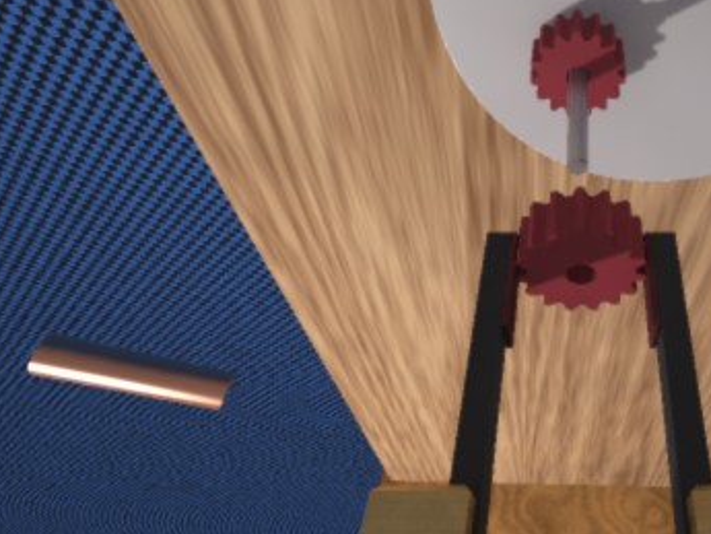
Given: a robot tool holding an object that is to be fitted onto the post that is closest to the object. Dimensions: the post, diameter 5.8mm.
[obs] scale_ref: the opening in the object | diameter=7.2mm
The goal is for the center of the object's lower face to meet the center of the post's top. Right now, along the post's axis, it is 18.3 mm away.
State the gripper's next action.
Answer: Shift the object 0.8 mm left and 4.5 mm closer to the camera. Then guide it straight on.

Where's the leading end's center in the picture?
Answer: x=580, y=231

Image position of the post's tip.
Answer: x=577, y=166

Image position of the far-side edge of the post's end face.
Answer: x=577, y=174

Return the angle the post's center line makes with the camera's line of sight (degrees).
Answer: 41.4°

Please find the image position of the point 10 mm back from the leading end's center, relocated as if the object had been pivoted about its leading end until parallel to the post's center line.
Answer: x=581, y=263

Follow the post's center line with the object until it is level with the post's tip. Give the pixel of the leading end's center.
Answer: x=580, y=179
